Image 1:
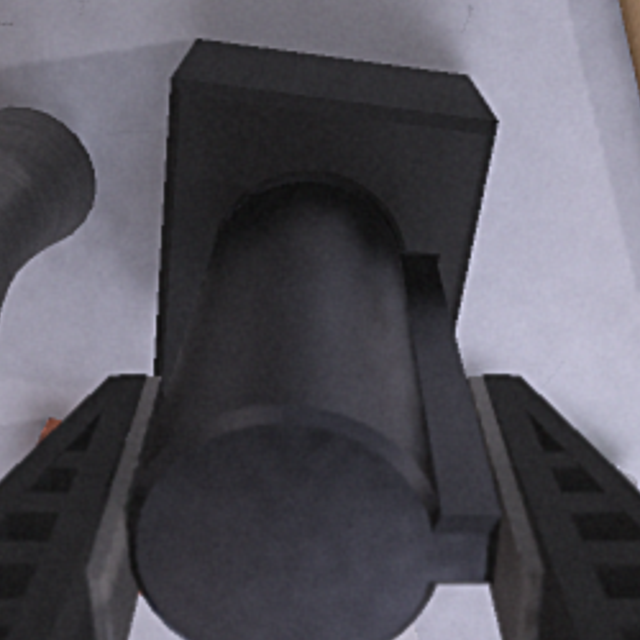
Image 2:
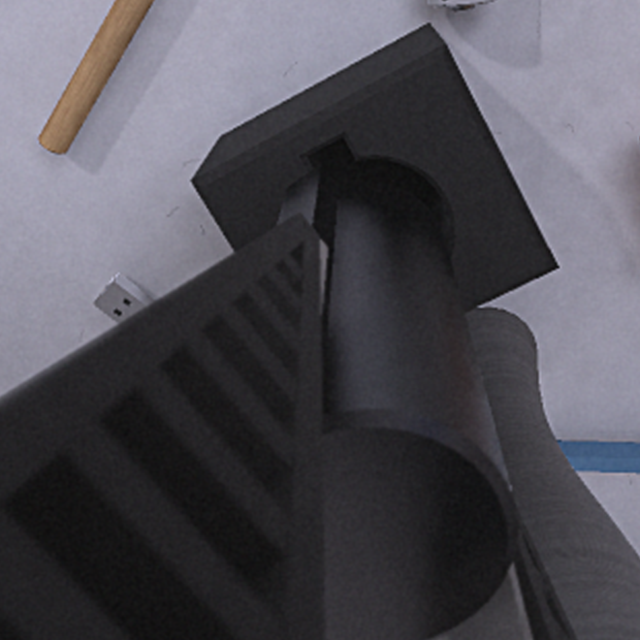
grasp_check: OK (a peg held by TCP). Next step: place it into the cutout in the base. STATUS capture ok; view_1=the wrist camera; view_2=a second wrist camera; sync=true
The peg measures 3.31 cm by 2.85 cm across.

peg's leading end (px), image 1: [306, 275]
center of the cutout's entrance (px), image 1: [308, 268]
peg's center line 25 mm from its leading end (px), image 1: [301, 339]
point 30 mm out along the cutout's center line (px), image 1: [306, 345]
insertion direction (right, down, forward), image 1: [0.01, -0.49, 0.87]
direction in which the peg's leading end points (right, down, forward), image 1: [0.02, -0.48, 0.88]
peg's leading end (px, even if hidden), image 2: [367, 255]
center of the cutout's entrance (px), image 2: [373, 234]
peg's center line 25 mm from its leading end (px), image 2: [368, 318]
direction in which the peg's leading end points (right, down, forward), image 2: [0.02, -0.32, 0.95]
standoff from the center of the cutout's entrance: 8 mm
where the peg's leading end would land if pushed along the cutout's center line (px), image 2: [366, 240]
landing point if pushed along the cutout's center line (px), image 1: [307, 257]

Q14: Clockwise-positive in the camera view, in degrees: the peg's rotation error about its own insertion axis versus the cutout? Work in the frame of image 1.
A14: -7°

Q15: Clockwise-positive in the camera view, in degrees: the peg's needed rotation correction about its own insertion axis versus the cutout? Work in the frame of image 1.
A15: 7°

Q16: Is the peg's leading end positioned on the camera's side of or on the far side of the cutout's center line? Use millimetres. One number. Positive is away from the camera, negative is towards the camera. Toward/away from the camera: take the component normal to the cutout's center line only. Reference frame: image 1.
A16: -2

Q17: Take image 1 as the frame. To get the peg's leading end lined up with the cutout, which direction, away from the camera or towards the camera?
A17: away

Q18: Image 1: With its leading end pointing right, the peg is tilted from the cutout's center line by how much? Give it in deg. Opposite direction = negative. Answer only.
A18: 1

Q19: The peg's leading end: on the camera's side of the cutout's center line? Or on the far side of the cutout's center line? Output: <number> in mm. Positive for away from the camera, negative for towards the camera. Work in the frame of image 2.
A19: 1
